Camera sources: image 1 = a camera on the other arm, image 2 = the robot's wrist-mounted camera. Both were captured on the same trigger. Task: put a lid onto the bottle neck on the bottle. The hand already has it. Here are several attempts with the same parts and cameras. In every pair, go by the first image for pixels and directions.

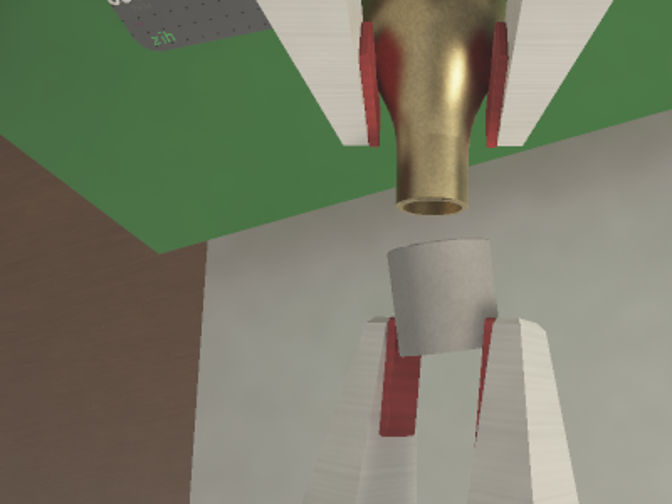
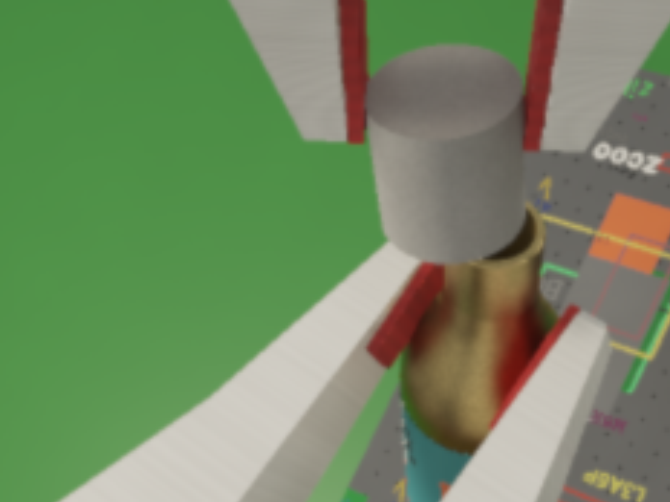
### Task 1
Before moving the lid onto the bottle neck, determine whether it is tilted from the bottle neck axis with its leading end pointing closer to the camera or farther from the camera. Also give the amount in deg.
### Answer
3.5 deg closer
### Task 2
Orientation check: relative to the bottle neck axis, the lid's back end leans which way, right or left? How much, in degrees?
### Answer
7.5 deg right

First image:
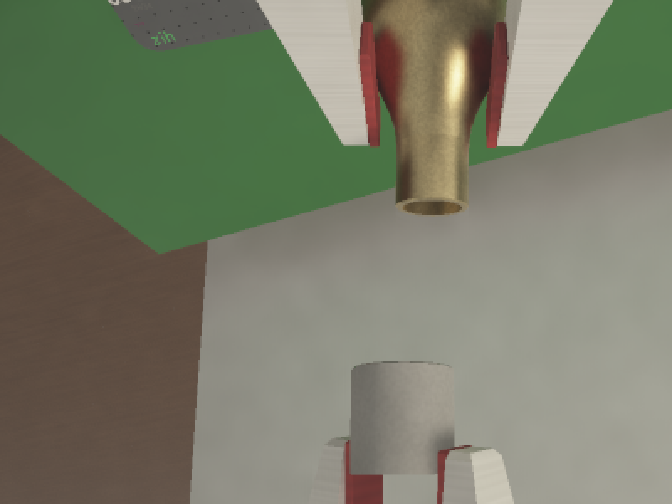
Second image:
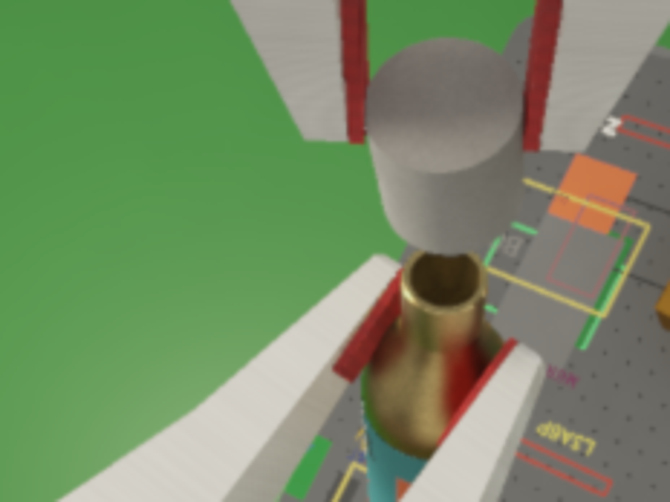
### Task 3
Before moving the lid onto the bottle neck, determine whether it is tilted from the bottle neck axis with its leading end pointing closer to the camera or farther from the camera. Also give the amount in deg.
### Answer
8.8 deg farther
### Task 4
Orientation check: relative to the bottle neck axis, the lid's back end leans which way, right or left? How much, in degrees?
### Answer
0.8 deg right

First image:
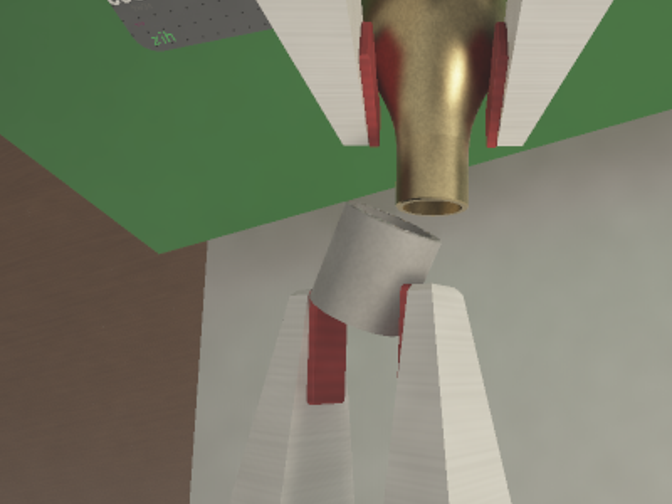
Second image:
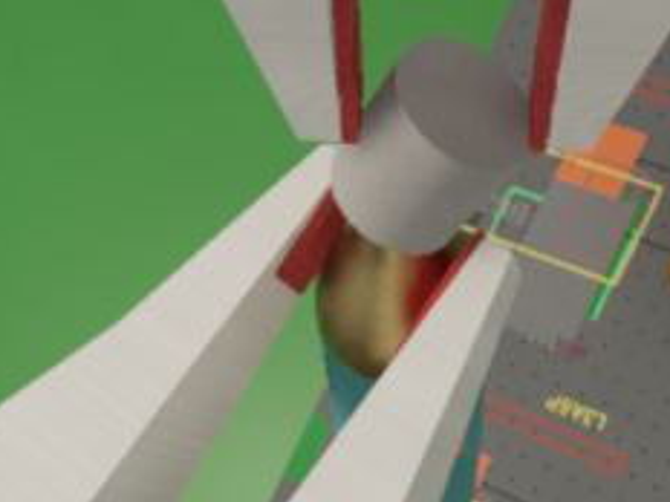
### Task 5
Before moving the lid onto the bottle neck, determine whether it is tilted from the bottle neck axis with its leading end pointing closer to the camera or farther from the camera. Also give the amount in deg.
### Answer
18.0 deg closer
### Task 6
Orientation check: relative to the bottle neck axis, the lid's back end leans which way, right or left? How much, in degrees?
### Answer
22.5 deg left

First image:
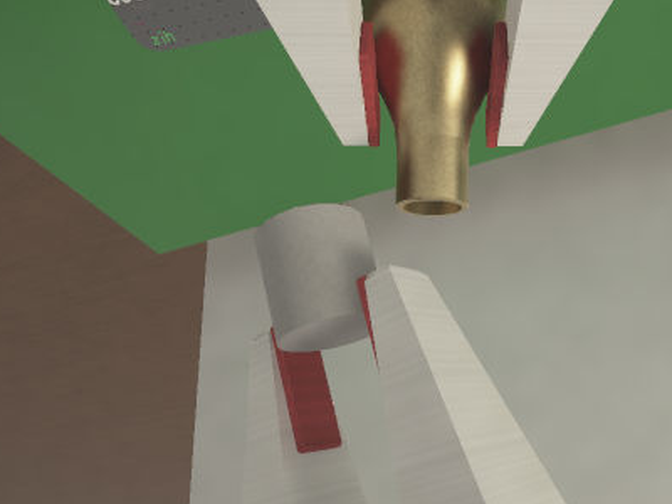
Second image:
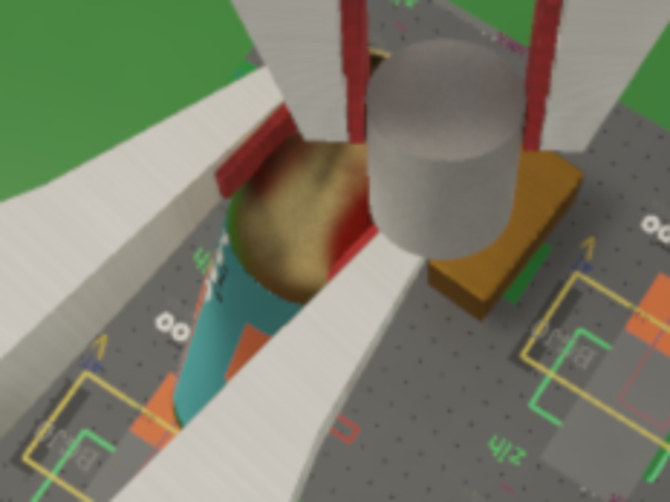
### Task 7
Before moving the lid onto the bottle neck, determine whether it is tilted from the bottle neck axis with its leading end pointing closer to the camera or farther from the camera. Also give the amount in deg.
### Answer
12.4 deg farther
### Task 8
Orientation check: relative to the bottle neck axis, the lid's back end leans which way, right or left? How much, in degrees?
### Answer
14.4 deg right

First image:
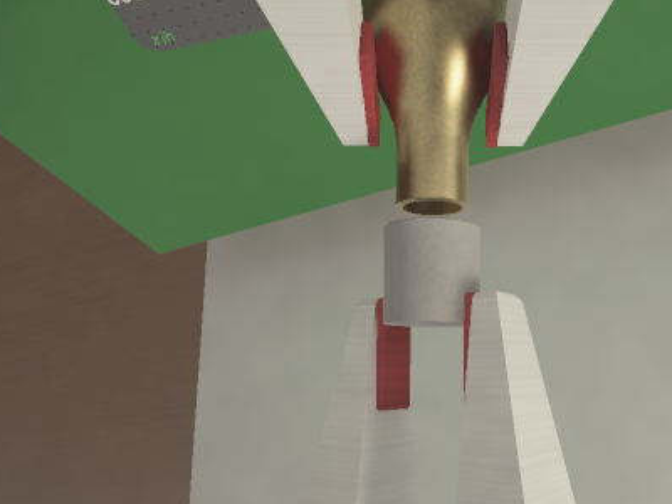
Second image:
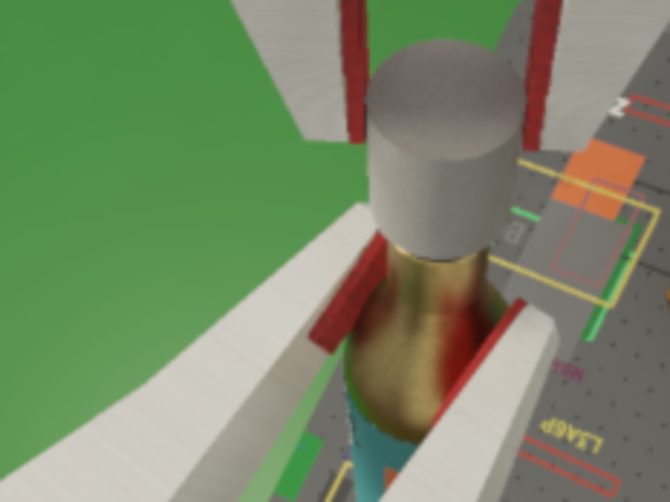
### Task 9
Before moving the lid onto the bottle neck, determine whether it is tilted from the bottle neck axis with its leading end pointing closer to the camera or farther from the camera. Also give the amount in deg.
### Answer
0.0 deg
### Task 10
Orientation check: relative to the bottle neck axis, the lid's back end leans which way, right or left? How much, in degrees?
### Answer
0.0 deg

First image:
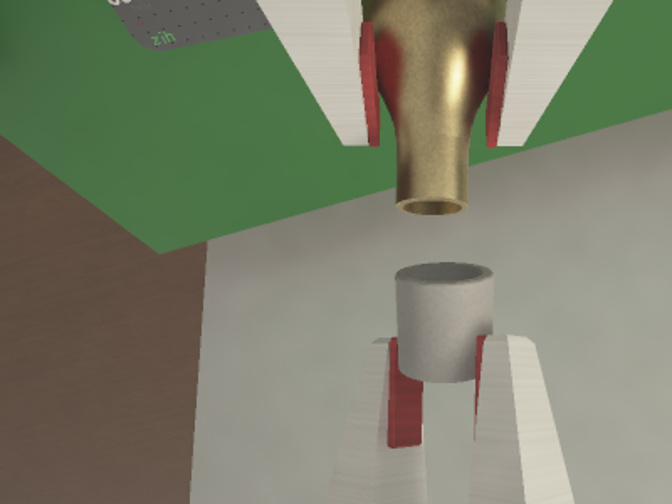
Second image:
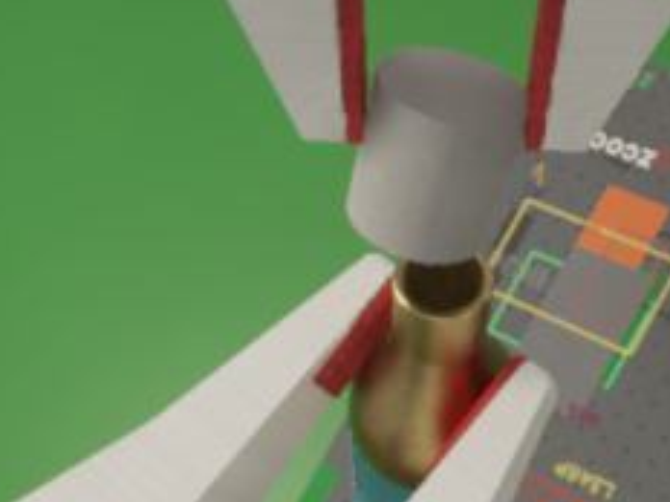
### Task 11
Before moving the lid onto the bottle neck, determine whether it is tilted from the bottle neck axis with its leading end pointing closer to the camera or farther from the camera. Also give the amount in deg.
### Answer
21.2 deg closer
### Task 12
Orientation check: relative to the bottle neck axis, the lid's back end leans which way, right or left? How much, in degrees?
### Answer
1.4 deg right
